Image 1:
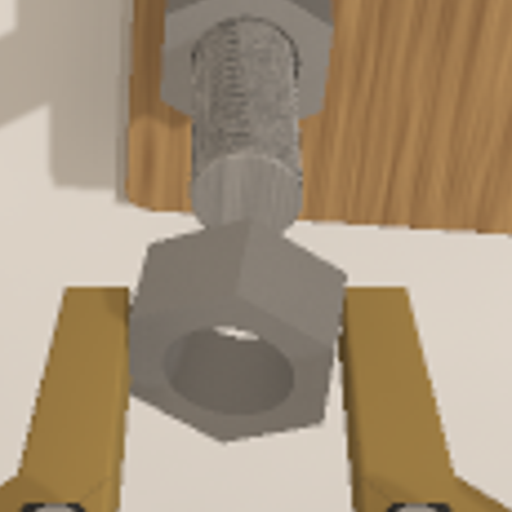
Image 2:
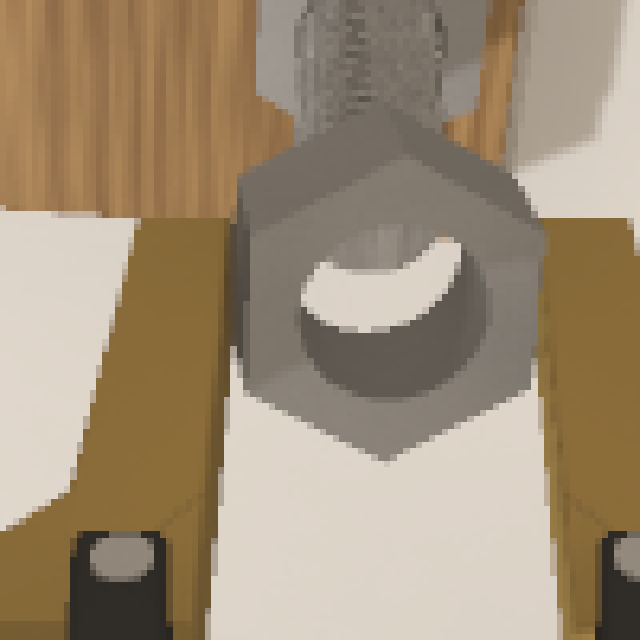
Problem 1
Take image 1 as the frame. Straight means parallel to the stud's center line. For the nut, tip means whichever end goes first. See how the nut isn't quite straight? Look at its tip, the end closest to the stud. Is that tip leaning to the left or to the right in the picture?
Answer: Right

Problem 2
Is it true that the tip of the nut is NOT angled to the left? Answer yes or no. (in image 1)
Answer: yes

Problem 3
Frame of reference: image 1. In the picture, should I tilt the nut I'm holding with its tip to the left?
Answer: Yes

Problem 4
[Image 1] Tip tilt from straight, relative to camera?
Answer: 8° toward the camera.

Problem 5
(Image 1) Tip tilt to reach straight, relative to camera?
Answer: 8° away from the camera.

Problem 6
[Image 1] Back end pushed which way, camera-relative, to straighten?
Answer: Toward the camera.

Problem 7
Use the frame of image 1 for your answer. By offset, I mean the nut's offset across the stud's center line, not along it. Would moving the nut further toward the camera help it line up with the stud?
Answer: Yes

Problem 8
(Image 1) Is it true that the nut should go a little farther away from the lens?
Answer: No

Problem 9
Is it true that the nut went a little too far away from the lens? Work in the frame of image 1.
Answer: Yes
